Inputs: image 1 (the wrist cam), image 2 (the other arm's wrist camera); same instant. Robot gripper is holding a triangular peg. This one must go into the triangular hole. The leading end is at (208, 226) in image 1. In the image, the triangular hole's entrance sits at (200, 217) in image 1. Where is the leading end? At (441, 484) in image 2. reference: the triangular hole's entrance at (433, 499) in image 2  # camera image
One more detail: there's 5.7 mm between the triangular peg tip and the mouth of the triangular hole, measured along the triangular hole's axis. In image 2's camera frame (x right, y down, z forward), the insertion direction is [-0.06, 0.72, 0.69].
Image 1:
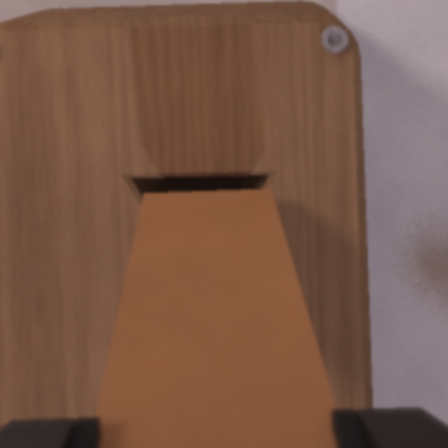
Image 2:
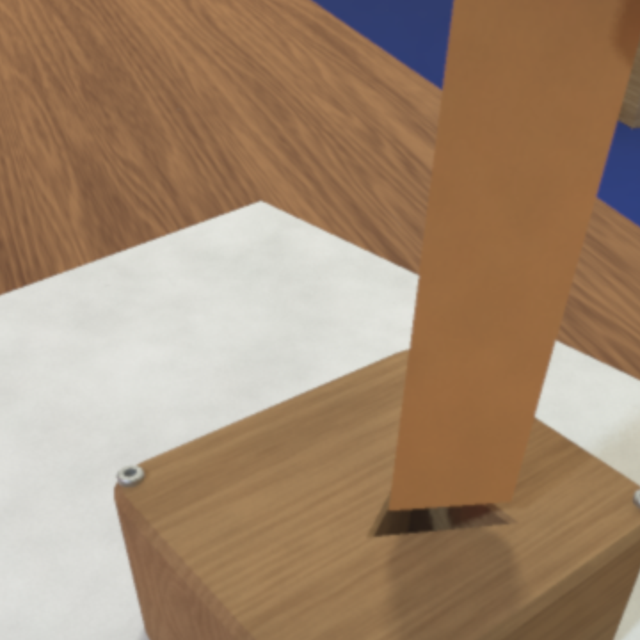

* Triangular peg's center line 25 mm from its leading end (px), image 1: (210, 267)
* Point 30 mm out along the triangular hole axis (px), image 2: (447, 382)
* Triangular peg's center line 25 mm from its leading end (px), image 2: (459, 388)
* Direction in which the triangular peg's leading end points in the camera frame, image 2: [-0.09, 0.69, 0.72]
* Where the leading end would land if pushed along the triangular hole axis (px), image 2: (439, 504)
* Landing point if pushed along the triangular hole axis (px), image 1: (210, 218)

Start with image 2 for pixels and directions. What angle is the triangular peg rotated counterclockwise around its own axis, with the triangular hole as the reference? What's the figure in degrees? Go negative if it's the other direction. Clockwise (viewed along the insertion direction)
0

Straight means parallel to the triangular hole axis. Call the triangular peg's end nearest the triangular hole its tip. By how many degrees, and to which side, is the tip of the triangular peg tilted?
2° to the left

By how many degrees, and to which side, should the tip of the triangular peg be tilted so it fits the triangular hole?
2° to the right

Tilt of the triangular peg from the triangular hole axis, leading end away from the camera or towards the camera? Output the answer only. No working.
Away

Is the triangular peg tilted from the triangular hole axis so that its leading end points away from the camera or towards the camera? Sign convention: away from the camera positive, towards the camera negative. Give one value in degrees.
2

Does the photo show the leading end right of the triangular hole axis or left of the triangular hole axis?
Right

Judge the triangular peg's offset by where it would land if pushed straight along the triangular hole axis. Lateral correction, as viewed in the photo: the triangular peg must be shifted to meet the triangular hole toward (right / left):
Left

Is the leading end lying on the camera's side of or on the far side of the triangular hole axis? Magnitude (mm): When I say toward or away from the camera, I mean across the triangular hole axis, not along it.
1.4 mm to the camera's side

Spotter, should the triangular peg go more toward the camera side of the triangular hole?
No

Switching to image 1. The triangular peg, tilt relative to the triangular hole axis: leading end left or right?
Left

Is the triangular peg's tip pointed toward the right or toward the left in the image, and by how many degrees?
Toward the left, 3°
